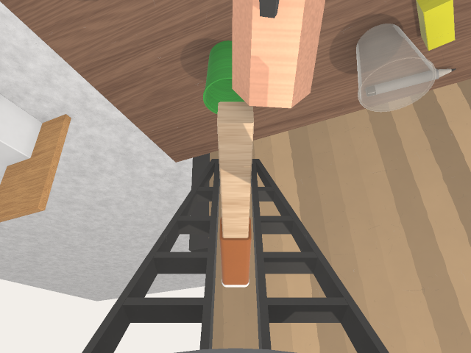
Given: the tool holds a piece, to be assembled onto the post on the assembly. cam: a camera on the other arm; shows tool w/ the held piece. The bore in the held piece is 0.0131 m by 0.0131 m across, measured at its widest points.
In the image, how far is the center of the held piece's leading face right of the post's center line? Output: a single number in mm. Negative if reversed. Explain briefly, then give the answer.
Leading end at (270, 91), post at (235, 112)
Gap along the axis ≈ 3.5 mm
Pushed straight on, it lands at (270, 99)
Its miss has a component of 34.0 px right
Scale that way ≈ 2.76 px/mm
Offset = 34.0 / 2.76 = 12.3 mm
Answer: 12.3

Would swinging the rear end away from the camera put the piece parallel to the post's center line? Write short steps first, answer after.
If it were straight, the piece would be seen about 58° from end-on
It's seen about 65° from end-on
Its rear end leans 65 - 58 = 7° away from the camera, so its leading end points toward the camera
Answer: no

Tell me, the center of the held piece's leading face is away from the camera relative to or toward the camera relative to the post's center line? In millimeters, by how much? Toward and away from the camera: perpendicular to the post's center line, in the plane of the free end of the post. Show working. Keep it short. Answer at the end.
Leading end at (270, 91), post at (235, 112)
Gap along the axis ≈ 3.5 mm
Pushed straight on, it lands at (270, 99)
Its miss has a component of 13.4 px away from the camera
Scale that way ≈ 1.58 px/mm
Offset = 13.4 / 1.58 = 8.5 mm
Answer: away, 8.5 mm

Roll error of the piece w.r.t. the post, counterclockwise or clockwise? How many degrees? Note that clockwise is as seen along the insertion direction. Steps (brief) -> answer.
Across its leading end, its midline runs from (234, 89) to (307, 93)
Matched to the post, that would run from (234, 91) to (307, 91)
So it's rolled about 6° clockwise
Answer: clockwise, 6 degrees

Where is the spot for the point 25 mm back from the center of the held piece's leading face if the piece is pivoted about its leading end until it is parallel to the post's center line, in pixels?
(277, 21)
